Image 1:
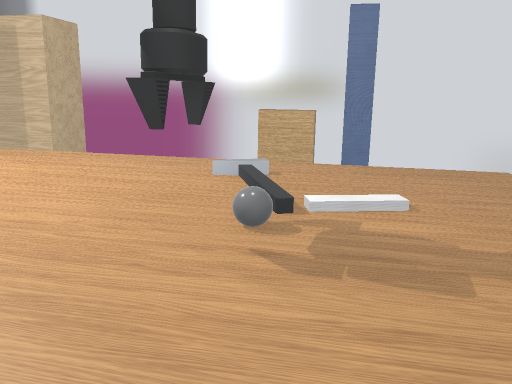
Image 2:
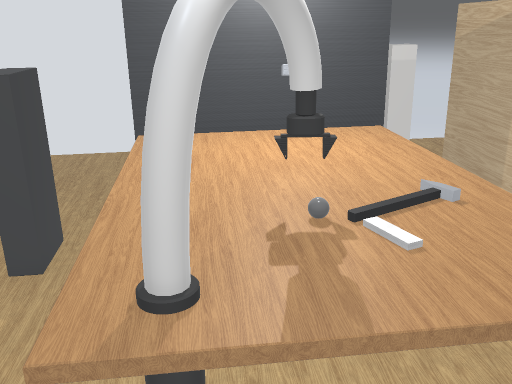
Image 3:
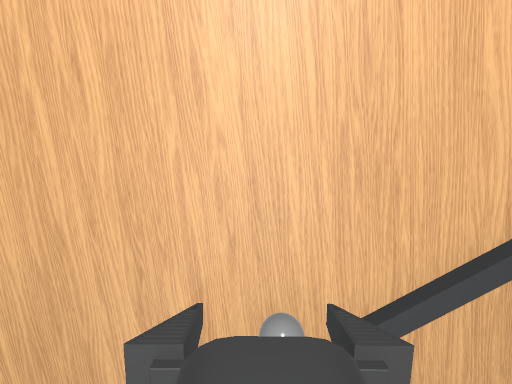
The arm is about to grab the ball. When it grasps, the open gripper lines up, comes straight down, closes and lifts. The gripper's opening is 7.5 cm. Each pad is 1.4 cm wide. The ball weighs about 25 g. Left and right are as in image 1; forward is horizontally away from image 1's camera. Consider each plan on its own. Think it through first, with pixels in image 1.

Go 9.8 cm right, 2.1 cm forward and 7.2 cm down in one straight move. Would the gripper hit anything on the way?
Path of the gripper's tip: [177, 126] to [270, 191]
Height above the table: 10.3 cm to 3.1 cm
After 11.0 cm, a finger hits the ball at [249, 192].
Answer: Yes

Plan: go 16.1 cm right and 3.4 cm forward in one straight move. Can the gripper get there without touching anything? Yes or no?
Path of the gripper's tip: [177, 126] to [328, 126]
Height above the table: 10.3 cm to 10.3 cm
Nothing is in the way.
Answer: Yes

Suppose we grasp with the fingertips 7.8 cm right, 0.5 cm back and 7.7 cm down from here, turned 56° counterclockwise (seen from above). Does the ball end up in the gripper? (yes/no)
Open fingertips: [232, 195] and [274, 209]
Their height above the table: 2.6 cm
Way in: clear.
The fingers overlap it by 1.7 cm from their tips.
Width at the pads: 4.1 cm
Once gripped, the pads press on it about 10° from head-on.
Weight: about 25 g
Center of mass: [252, 206], 0.0 cm horizontally from the middle of where it's gripped
The pads can hold that.
Answer: yes

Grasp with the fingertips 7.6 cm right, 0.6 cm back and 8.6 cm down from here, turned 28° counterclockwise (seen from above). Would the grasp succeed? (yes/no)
Open fingertips: [245, 201] and [255, 219]
Their height above the table: 1.7 cm
Way in: clear.
The fingers overlap it by 2.5 cm from their tips.
Width at the pads: 4.2 cm
Once gripped, the pads press on it head-on.
Weight: about 25 g
Center of mass: [252, 206], 0.3 cm horizontally from the middle of where it's gripped
The pads can hold that.
Answer: yes

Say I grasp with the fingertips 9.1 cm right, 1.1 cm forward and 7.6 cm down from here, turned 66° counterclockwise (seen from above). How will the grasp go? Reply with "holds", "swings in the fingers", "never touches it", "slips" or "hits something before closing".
Open fingertips: [239, 192] and [290, 204]
Their height above the table: 2.7 cm
Way in: clear.
The fingers overlap it by 1.1 cm from their tips.
They meet a corner or a slope.
That's too steep for friction to hold.
Answer: slips

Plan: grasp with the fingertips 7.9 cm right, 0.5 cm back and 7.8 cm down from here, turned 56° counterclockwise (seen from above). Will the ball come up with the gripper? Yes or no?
Open fingertips: [233, 195] and [275, 210]
Their height above the table: 2.5 cm
Way in: clear.
The fingers overlap it by 1.8 cm from their tips.
Width at the pads: 4.1 cm
Once gripped, the pads press on it about 10° from head-on.
Weight: about 25 g
Center of mass: [252, 206], 0.1 cm horizontally from the middle of where it's gripped
The pads can hold that.
Answer: Yes
